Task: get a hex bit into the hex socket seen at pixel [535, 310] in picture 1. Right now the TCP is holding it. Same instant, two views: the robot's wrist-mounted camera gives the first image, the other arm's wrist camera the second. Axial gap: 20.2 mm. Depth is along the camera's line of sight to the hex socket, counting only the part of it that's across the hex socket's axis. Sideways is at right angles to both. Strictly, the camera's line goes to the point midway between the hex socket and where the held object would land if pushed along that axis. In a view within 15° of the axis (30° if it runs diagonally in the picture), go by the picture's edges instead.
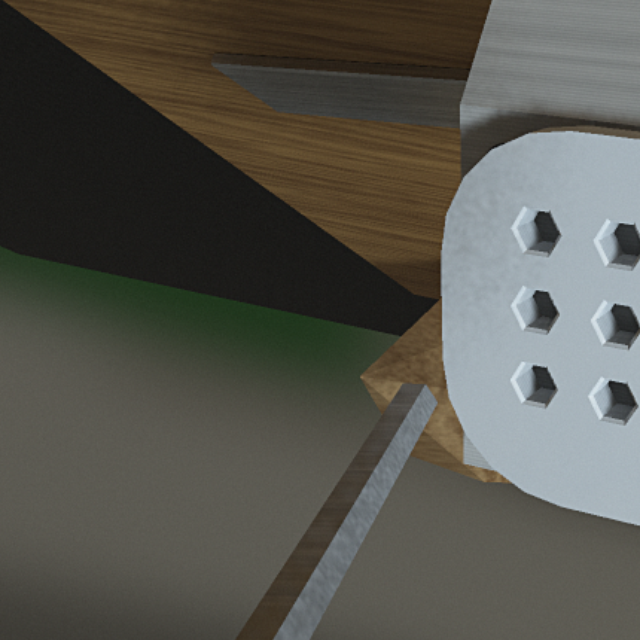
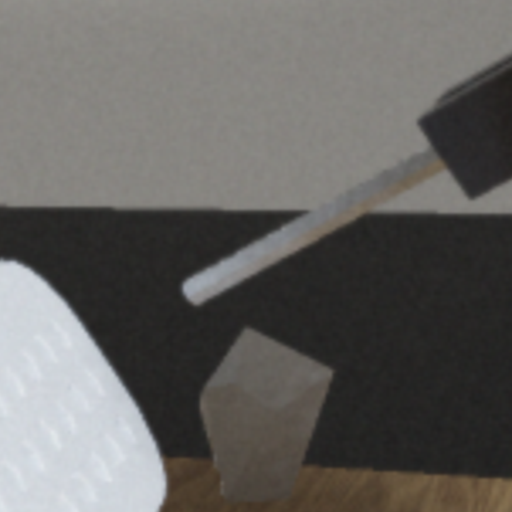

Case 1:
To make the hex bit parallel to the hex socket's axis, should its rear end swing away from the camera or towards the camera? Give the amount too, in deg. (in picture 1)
Away, 17.7°
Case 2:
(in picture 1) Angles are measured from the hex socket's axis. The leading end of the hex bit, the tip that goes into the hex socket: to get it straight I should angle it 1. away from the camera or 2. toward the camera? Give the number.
2
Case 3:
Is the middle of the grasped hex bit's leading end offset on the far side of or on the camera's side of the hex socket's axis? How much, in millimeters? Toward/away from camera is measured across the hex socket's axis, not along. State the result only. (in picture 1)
Far side, 3.4 mm
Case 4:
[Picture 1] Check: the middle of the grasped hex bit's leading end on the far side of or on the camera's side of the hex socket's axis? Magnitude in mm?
Far side, 3.4 mm
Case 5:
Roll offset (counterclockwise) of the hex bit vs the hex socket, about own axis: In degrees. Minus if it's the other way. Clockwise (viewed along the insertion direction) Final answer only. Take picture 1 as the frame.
2.2
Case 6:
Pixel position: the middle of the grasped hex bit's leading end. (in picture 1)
[415, 401]
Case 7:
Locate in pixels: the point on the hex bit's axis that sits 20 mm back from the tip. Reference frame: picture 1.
[357, 498]
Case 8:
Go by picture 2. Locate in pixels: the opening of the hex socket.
[93, 383]
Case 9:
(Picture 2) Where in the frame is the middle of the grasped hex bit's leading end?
[190, 293]
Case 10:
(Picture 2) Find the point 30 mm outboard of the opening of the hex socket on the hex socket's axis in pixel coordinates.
[255, 277]
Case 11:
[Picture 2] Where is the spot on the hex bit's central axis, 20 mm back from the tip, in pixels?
[291, 237]
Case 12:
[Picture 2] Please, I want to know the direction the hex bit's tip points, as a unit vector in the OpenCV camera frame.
[-0.66, 0.47, 0.59]
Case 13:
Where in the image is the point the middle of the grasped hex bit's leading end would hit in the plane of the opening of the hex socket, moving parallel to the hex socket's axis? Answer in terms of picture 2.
[84, 363]
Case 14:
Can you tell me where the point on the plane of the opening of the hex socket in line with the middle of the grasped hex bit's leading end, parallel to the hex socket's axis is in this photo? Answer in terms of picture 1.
[519, 335]
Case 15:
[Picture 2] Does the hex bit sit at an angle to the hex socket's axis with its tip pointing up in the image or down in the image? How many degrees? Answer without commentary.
Up, 3.8°
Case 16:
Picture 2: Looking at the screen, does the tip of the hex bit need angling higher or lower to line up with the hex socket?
Lower
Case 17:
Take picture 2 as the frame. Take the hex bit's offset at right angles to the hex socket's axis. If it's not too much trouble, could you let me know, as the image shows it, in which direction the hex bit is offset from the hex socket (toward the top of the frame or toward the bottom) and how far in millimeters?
Toward the top of the frame, 3.3 mm
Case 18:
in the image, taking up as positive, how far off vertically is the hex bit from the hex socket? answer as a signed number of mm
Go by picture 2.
+3.3 mm
